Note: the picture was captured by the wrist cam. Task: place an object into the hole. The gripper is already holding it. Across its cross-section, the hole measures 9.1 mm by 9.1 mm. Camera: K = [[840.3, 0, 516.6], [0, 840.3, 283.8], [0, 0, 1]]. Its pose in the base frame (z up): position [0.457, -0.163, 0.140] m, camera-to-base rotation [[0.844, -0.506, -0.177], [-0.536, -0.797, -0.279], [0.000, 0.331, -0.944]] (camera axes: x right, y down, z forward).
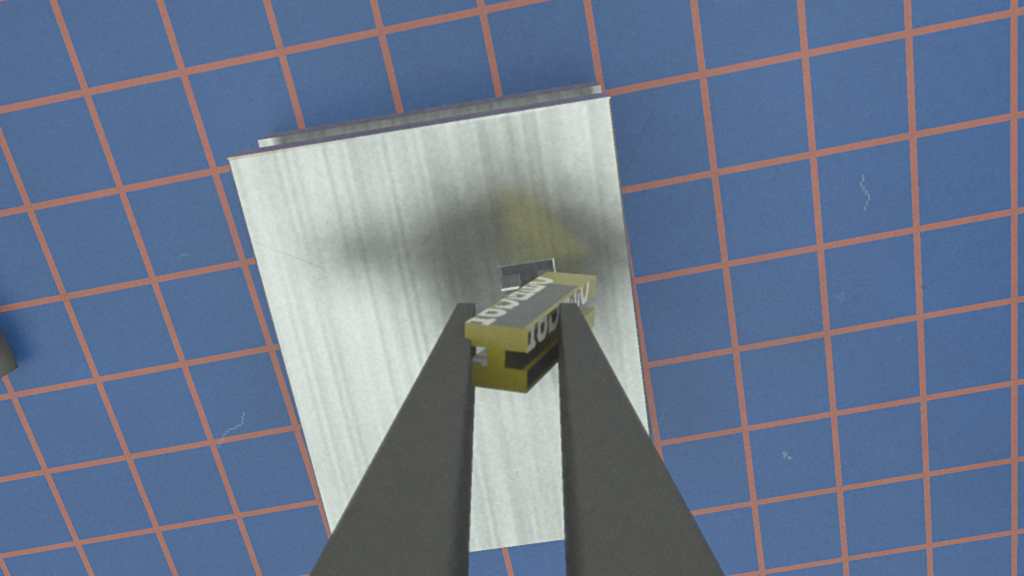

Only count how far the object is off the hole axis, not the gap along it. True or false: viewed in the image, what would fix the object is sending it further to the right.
False

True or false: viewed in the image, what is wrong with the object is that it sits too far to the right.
True

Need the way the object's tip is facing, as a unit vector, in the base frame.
[0.20, -0.28, -0.94]

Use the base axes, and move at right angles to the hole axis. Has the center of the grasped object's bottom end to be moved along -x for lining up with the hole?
yes

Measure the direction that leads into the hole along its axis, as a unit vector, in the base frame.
[0.00, 0.00, -1.00]
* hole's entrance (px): (529, 289)

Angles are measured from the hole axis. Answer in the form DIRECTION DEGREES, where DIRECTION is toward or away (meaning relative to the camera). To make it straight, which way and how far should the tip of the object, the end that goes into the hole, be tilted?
toward 10

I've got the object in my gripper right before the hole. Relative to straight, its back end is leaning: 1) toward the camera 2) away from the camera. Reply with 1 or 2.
1

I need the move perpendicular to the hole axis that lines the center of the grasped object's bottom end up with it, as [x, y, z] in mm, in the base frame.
[-5.8, 3.3, 0.0]
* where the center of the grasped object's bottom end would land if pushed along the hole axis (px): (568, 287)
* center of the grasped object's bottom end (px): (570, 298)

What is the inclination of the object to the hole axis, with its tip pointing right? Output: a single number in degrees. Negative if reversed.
+18

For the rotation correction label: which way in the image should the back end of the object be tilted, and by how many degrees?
Right, 18°
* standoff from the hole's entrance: 0.52 cm

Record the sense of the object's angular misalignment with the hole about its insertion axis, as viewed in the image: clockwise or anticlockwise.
clockwise

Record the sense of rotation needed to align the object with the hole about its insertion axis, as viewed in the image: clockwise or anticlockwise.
anticlockwise
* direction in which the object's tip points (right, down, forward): [0.32, -0.19, 0.93]
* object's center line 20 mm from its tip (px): (533, 327)
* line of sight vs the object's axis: 19°
